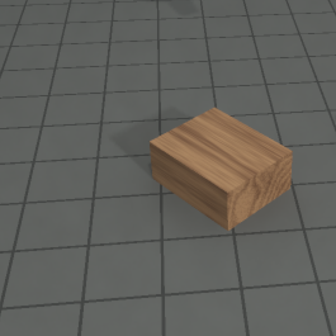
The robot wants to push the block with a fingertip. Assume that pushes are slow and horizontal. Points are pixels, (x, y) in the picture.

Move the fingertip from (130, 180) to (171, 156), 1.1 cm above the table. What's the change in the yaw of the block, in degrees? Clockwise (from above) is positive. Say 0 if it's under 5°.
21
